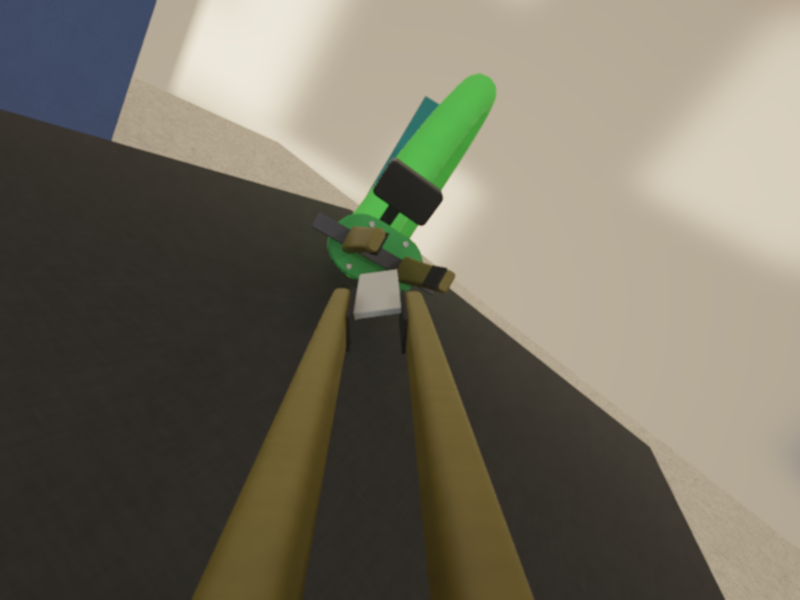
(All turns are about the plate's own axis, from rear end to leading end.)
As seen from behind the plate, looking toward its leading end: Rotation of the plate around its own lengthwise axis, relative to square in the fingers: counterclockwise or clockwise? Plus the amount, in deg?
counterclockwise, 11 degrees

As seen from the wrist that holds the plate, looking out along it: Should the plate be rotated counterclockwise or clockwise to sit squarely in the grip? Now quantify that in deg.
clockwise, 11 degrees

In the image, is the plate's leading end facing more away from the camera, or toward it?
away

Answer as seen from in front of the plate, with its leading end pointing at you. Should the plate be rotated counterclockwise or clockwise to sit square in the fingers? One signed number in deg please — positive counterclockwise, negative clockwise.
11
